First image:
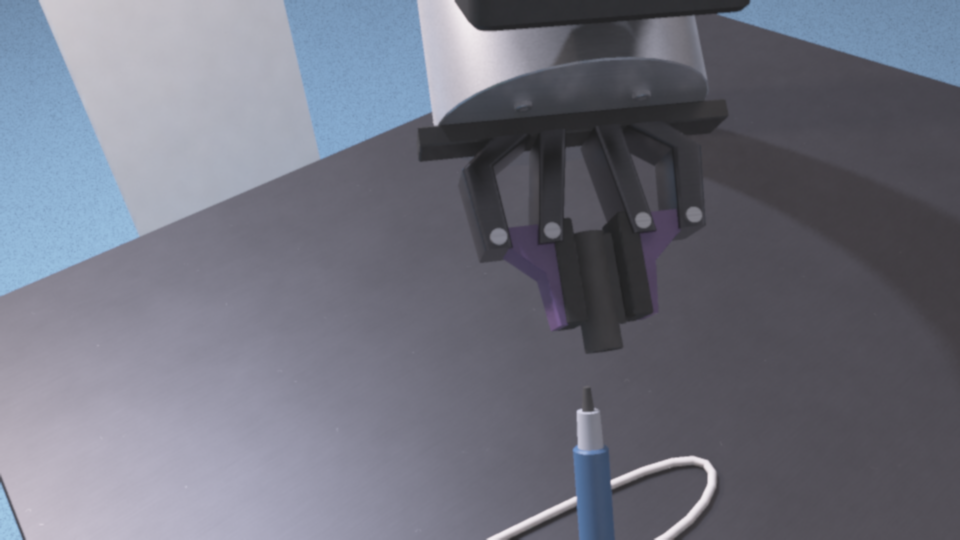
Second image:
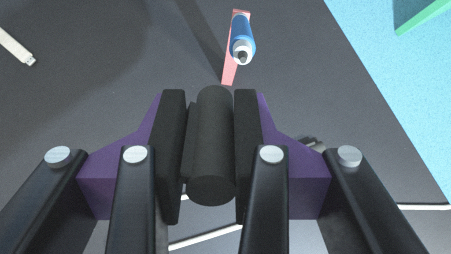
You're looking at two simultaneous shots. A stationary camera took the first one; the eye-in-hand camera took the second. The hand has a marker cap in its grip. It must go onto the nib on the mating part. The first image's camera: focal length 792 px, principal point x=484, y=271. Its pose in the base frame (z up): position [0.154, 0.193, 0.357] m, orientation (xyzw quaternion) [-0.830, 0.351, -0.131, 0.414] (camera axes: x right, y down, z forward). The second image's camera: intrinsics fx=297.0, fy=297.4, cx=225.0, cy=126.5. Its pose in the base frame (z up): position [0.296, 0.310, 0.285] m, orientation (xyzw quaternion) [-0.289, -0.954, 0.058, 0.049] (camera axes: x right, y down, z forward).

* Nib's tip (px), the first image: x=586, y=387
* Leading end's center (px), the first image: x=604, y=350
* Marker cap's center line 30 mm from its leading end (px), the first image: x=587, y=248
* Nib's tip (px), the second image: x=243, y=60
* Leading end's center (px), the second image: x=214, y=99
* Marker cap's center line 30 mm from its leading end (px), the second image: x=211, y=176
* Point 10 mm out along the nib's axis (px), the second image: x=243, y=69
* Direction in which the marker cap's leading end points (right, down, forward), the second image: [0.00, -0.65, 0.76]
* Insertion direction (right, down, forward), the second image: [0.03, -0.45, 0.89]
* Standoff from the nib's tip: 7.5 mm
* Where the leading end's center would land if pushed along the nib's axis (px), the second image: x=216, y=91
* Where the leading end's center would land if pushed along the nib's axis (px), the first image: x=606, y=376
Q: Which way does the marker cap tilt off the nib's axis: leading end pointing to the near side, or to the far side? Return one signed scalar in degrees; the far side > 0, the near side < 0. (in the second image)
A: -14
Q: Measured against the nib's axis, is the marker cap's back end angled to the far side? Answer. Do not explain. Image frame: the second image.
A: Yes
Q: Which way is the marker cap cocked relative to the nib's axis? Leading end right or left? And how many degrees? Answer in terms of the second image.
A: Left, 3 degrees
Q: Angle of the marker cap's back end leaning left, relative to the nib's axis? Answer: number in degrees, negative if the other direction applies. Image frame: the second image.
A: -3
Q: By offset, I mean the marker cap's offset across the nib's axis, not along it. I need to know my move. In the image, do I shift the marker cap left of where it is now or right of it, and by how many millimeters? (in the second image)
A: Right of it, 7.8 mm
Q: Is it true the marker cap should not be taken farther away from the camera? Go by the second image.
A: Yes
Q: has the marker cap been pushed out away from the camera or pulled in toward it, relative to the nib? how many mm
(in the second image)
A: pushed out away from the camera, 10.8 mm
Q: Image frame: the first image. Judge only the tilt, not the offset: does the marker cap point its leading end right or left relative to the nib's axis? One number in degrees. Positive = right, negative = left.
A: 5
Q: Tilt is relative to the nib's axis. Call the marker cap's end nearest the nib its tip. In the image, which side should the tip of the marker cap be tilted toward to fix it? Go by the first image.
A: Left
